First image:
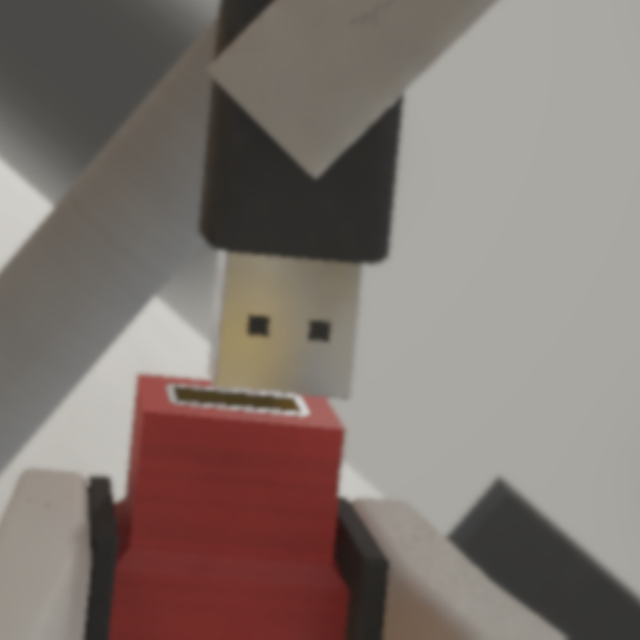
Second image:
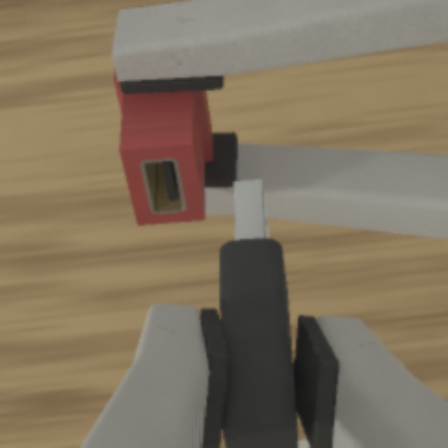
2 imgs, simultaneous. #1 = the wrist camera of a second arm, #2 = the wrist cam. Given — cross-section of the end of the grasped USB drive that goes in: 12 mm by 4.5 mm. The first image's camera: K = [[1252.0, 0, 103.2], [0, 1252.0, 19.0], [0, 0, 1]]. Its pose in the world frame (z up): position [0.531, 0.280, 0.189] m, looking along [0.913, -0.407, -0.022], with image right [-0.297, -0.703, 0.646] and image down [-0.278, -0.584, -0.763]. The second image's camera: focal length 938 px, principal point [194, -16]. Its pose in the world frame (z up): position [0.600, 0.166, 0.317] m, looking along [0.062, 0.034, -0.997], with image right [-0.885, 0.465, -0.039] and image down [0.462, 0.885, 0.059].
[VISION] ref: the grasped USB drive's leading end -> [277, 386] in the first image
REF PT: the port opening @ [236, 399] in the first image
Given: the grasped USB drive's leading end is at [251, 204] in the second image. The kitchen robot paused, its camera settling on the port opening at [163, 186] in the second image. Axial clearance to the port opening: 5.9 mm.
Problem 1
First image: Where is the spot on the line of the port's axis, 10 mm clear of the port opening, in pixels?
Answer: [246, 299]

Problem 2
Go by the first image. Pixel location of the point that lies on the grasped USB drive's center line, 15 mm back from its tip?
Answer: [294, 215]

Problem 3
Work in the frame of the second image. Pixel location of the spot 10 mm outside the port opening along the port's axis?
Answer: [162, 236]

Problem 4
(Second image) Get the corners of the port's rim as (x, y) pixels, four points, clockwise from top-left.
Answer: [143, 162], [173, 160], [183, 209], [154, 211]

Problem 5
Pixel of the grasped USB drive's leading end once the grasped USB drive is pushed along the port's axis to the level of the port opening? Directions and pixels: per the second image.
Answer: [249, 174]

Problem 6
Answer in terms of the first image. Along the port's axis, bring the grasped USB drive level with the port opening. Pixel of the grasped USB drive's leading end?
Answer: [270, 454]

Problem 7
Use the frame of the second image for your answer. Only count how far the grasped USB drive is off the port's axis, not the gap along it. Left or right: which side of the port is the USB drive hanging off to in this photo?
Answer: right

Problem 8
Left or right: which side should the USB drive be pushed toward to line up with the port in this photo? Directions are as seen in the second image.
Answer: left

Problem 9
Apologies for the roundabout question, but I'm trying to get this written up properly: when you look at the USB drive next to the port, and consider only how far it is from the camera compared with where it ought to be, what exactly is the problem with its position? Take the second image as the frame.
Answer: It's too close to the camera

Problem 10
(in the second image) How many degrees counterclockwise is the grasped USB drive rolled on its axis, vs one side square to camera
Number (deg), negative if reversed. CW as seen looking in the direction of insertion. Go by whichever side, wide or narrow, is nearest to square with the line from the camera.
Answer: 4

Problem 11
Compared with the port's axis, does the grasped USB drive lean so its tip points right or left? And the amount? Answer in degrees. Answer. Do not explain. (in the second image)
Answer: right, 1°

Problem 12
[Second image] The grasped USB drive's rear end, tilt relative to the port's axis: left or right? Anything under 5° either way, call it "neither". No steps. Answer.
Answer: neither

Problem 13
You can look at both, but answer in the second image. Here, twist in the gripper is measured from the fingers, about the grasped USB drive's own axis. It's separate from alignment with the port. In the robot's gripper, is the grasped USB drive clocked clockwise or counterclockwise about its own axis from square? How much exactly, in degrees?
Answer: counterclockwise, 14°

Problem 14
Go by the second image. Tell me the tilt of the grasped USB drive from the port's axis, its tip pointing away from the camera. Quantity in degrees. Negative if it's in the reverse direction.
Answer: 0

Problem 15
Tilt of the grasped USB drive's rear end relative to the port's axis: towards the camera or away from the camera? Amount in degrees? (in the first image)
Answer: away, 1°

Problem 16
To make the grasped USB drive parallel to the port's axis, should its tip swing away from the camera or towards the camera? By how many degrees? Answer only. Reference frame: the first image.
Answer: away, 1°

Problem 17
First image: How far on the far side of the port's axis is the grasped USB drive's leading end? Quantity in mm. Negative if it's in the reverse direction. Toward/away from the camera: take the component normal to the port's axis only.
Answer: -14

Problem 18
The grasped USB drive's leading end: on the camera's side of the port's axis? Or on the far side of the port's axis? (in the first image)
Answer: camera's side
